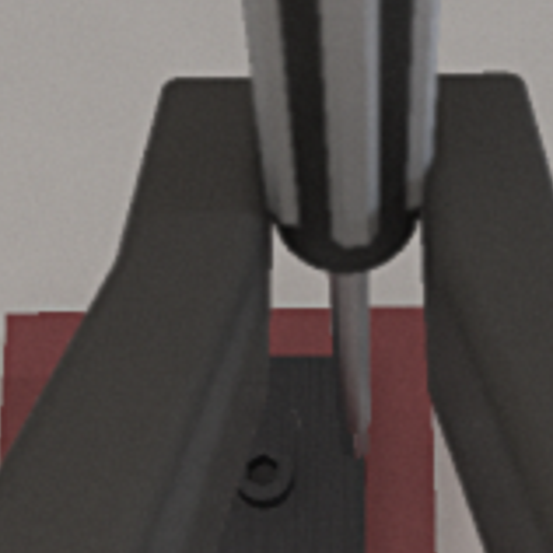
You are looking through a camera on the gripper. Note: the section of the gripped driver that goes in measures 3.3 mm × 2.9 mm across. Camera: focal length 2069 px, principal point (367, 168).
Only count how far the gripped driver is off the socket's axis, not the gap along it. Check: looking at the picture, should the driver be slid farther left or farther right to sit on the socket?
Farther left
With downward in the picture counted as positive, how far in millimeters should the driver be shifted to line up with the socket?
+1 mm
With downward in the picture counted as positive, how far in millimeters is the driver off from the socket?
-1 mm
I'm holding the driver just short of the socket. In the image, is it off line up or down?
up
